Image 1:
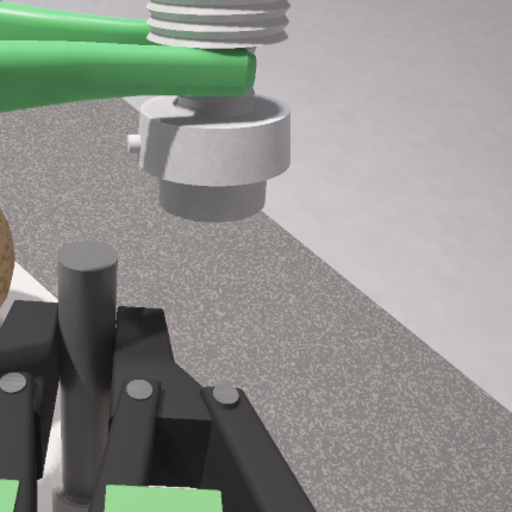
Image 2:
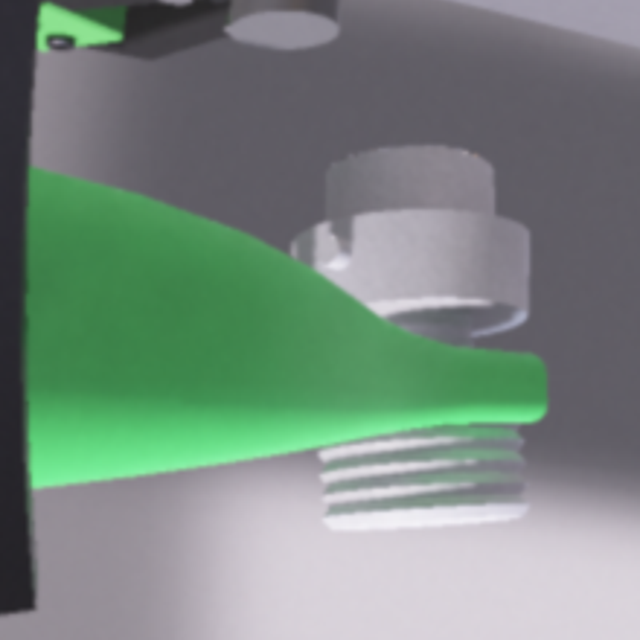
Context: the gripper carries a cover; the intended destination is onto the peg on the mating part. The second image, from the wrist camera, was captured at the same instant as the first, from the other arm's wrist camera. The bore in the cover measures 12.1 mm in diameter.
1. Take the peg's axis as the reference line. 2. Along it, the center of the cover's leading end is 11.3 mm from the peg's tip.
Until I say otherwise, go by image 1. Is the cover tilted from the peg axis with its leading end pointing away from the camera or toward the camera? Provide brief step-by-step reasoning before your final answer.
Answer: Leading end at [211, 201]
30 mm back along its center line: [216, 38]
If it were straight, that would be at [229, 40]
The difference has a component of 1.5 px away from the camera
At about 1.27 px/mm, that's 1.5 / 1.27 = 1.2 mm
Its back end leans asin(1.2 / 30) = 2° that way, so its leading end points toward the camera
Answer: toward

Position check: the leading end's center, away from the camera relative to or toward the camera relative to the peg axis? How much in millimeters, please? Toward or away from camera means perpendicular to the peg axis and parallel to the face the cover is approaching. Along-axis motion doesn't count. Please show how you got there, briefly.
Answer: Image 1: leading end at [211, 201], peg at [87, 255]
Image 2: leading end at [409, 172], peg at [284, 30]
Let g be the gap along the axis, d the offset away from image 1's camera, and s the offset to the right in image 1
s ≈ 23.4 mm
In image 1 it looks 10.4 mm out along the axis: 0.87 g + 0.5 d - 0.05 s = 10.4
In image 2 it looks 15.3 mm across the axis (right is positive): 0.86 d + 0.51 s = 15.3
Solving: g = 11.0 mm, d = 3.9 mm
Answer: away, 3.9 mm
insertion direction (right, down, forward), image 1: [-0.05, 0.87, 0.49]
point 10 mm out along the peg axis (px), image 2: [282, 121]
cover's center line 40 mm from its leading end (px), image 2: [425, 511]
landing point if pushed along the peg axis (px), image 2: [408, 82]
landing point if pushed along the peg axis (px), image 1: [205, 252]
